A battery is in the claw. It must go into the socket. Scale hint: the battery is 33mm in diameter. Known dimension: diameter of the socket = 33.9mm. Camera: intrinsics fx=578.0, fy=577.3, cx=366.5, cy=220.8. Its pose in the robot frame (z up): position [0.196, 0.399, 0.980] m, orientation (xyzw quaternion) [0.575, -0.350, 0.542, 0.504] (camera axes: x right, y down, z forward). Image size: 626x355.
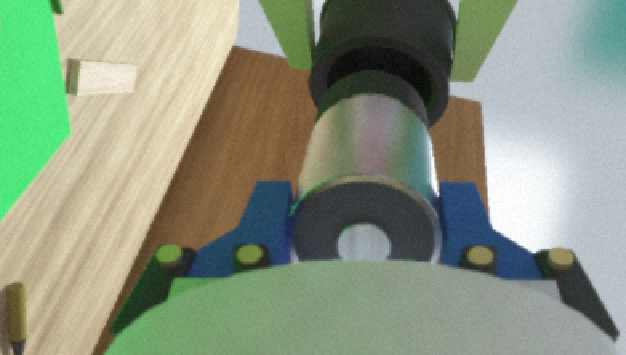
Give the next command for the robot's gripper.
Tilt the battery's rear end 2° to the left and 23° away from the viewer, pivoting on its leading end. Move the battery 3.7 mm away from the viewer. Then push it straight in.
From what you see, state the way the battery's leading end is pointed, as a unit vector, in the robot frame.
[0.75, -0.66, 0.00]
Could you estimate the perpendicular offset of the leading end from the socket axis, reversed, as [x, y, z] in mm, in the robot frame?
[-1.2, -3.5, 0.8]
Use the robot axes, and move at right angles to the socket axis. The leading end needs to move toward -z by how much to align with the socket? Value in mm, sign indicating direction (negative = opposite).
-0.8
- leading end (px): [372, 124]
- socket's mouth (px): [378, 94]
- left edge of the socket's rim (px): [325, 85]
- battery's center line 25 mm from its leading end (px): [369, 163]
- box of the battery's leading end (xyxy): [317, 70, 427, 172]
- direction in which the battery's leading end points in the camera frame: [0.03, -0.55, 0.83]
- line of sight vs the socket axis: 44°
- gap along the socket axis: 16.7 mm
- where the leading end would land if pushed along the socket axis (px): [378, 85]
